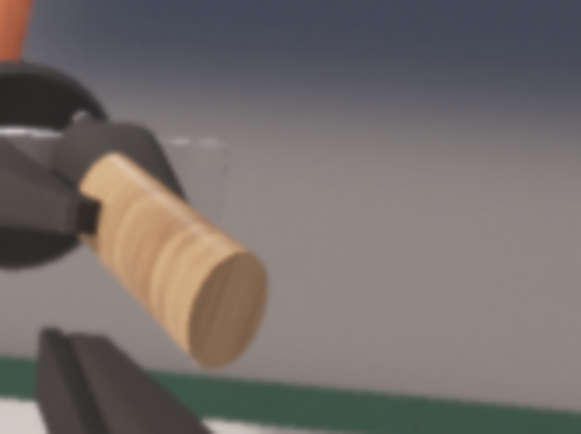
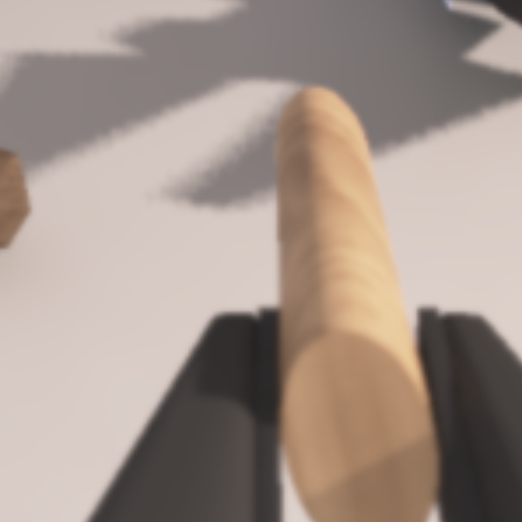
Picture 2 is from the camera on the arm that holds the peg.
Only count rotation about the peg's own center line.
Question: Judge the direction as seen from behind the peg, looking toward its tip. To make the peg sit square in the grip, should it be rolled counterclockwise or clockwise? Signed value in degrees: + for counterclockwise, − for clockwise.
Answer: -12
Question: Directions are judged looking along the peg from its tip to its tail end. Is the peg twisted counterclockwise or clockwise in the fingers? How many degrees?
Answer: 12° clockwise
